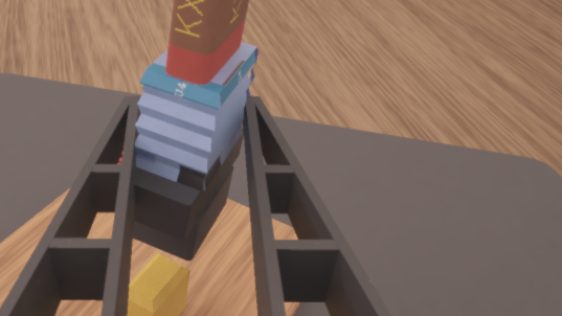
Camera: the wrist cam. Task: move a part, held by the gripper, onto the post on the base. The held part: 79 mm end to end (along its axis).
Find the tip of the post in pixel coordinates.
(156, 277)

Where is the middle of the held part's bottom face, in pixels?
(178, 218)

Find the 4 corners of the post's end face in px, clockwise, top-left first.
(159, 255), (181, 266), (151, 300), (129, 288)

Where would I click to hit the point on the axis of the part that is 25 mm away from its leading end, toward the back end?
(190, 143)

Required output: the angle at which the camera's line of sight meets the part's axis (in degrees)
47

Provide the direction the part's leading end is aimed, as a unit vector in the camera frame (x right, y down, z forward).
[-0.11, 0.82, 0.57]

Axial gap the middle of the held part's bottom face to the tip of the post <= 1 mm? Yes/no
No

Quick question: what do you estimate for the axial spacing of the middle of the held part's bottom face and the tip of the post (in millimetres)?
22.1

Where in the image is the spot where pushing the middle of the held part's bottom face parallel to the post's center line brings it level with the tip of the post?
(172, 275)

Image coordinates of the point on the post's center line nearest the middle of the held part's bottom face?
(160, 219)

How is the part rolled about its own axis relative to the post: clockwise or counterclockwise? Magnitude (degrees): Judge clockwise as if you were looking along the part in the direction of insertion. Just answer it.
8° counterclockwise

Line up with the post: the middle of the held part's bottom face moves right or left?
Left

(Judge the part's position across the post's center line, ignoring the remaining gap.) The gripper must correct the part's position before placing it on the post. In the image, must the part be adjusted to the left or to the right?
To the left

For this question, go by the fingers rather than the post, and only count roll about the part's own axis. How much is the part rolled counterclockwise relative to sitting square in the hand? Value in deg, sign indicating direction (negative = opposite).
-23

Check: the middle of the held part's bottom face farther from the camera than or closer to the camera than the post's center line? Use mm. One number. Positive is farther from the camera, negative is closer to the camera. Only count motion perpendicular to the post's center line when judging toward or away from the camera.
1.3

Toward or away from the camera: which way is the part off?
Away from the camera

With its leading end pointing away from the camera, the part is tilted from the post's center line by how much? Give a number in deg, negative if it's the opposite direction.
1

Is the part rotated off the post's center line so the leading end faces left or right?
Left

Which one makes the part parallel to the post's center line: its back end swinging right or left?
Left

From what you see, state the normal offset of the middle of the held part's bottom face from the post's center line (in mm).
4.9
